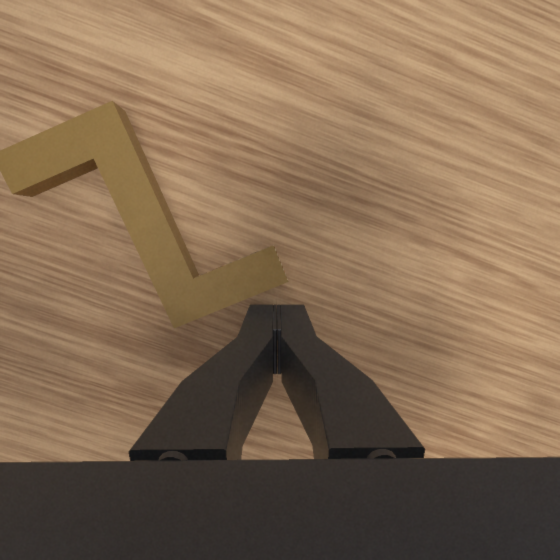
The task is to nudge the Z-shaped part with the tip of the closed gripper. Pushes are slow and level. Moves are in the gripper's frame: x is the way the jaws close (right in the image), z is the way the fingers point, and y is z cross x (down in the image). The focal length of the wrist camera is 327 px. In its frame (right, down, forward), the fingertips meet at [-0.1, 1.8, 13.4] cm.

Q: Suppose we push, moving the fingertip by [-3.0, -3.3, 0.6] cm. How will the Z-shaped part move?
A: It slides, and turns counterclockwise by about 5° (seen from above).
